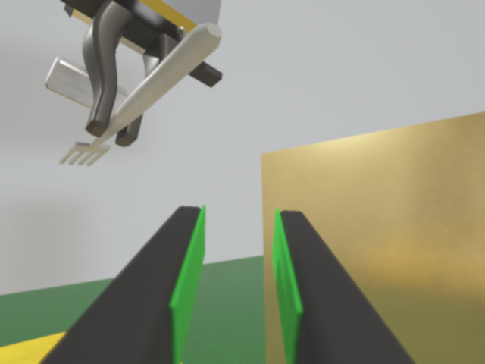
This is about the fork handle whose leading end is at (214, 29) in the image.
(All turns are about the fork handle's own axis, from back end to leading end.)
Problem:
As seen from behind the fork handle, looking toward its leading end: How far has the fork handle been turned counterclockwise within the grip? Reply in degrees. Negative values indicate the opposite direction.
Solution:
-17

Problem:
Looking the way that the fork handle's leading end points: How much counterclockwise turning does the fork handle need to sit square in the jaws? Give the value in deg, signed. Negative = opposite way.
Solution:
17
